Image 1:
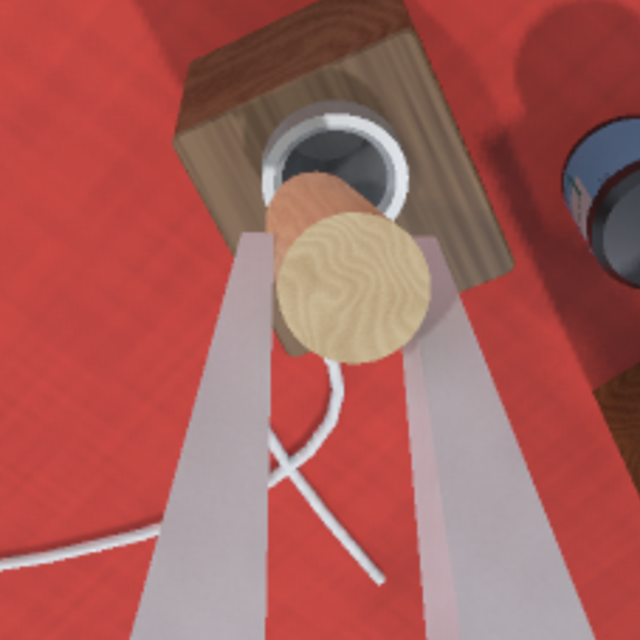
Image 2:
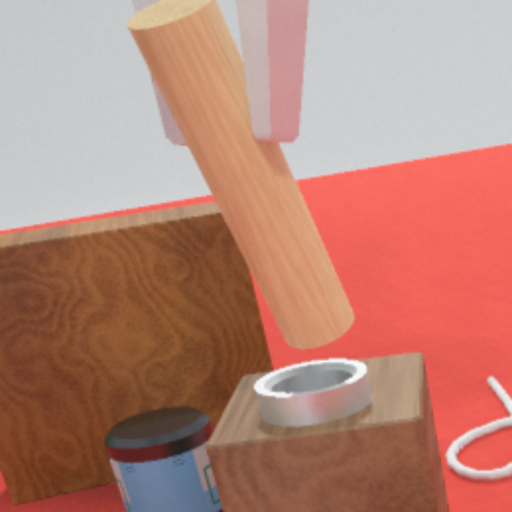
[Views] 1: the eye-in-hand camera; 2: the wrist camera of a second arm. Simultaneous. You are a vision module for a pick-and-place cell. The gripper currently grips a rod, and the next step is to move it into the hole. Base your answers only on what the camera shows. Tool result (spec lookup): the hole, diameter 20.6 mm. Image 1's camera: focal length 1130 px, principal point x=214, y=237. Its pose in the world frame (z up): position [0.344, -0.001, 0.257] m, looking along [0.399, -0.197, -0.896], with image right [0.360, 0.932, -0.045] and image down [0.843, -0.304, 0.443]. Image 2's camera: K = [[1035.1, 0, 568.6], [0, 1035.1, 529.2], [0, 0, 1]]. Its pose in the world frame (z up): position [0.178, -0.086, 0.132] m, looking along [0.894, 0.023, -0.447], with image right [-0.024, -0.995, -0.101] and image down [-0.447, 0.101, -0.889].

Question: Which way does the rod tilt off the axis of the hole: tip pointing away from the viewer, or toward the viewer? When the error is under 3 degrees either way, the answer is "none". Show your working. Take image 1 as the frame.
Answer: Tip at x=314, y=220
50 mm back along its center line: x=336, y=258
If it were straight, that would be at x=326, y=369
The difference has a component of 99.8 px toward the viewer
At about 6.1 px/mm, that's 99.8 / 6.1 = 16.4 mm
Its rear end leans asin(16.4 / 50) = 19° that way, so its tip points away from the viewer
=> away
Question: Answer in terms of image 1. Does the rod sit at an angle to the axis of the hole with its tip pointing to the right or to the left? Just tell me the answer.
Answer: left
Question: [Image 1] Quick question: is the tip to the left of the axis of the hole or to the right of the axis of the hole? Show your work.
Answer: Tip at x=314, y=220, hole at x=334, y=183
Gap along the axis ≈ 12.4 mm
Pushed straight in, it lands at x=312, y=193
Its miss has a component of 23.3 px to the left
Scale that way ≈ 5.19 px/mm
Offset = 23.3 / 5.19 = 4.5 mm
=> left
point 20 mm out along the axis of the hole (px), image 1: x=340, y=228
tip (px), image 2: x=319, y=326
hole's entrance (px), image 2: x=311, y=377
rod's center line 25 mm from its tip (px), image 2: x=277, y=237
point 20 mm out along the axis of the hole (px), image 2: x=293, y=299
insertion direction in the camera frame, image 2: [0.10, 0.89, 0.45]
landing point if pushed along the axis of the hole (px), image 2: x=329, y=374
